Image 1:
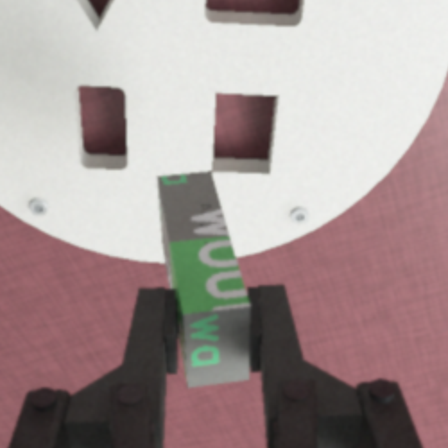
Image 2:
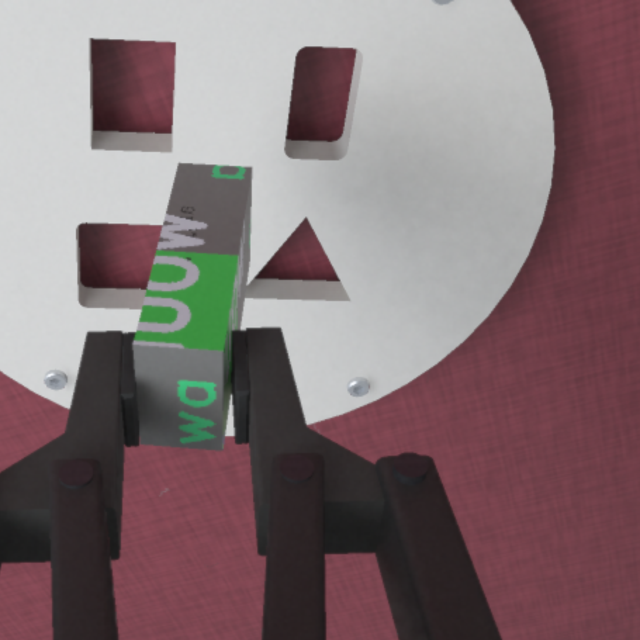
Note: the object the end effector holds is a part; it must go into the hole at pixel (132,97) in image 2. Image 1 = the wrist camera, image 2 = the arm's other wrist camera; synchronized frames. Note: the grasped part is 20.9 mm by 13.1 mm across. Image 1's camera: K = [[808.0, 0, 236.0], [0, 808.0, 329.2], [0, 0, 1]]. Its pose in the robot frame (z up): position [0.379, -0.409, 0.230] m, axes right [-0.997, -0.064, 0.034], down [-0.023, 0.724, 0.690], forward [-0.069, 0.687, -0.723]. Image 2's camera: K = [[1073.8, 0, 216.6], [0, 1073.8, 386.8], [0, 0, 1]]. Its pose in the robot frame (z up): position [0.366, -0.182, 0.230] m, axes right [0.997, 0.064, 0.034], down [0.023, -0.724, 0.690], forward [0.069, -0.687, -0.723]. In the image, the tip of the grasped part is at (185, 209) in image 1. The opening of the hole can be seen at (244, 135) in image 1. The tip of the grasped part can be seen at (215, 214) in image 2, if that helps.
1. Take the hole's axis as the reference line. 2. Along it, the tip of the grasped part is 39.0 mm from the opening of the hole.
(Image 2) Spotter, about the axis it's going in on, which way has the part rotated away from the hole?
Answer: Counterclockwise
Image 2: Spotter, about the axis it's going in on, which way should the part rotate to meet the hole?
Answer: Clockwise
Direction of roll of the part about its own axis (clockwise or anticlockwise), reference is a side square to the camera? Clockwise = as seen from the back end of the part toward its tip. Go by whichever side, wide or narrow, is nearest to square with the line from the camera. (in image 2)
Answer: anticlockwise
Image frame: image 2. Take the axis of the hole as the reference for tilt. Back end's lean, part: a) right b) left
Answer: b
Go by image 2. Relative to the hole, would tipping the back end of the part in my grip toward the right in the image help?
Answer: Yes
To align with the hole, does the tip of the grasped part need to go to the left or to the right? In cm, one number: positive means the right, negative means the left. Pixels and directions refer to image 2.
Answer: -1.6
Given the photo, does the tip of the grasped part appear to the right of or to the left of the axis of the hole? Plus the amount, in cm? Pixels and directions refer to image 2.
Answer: 1.6 cm right
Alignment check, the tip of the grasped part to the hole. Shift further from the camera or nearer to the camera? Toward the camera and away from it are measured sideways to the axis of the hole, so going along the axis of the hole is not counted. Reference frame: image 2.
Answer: nearer
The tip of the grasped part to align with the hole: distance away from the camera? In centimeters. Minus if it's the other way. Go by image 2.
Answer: -0.2
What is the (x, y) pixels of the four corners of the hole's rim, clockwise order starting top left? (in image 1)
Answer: (215, 92), (279, 95), (270, 174), (211, 172)
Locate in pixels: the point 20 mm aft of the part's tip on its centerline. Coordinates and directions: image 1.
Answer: (197, 260)
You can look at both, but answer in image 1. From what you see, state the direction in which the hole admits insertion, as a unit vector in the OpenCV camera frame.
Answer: [-0.03, -0.69, 0.72]
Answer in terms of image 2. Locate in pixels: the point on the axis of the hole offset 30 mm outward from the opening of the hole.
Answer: (128, 177)
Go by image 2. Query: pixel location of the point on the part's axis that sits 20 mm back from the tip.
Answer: (202, 281)
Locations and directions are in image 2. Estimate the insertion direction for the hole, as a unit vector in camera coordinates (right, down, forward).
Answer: [-0.03, -0.69, 0.72]
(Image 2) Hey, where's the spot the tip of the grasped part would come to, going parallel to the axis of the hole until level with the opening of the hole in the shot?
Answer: (209, 107)
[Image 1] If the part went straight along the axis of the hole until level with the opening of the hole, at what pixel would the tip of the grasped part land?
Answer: (187, 128)
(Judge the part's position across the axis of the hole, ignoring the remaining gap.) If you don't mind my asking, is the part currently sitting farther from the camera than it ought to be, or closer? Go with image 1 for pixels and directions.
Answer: closer
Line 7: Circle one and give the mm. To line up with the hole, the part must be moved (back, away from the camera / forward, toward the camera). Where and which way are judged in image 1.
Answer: Back, away from the camera, 3 mm
